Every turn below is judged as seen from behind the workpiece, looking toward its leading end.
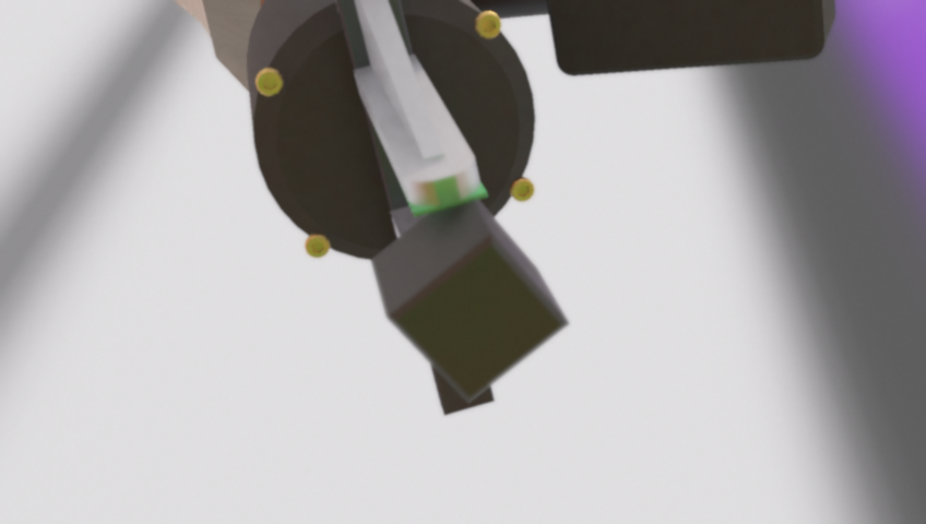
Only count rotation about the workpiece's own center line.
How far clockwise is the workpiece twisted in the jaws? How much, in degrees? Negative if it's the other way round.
+26
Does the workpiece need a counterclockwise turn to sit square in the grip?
Yes
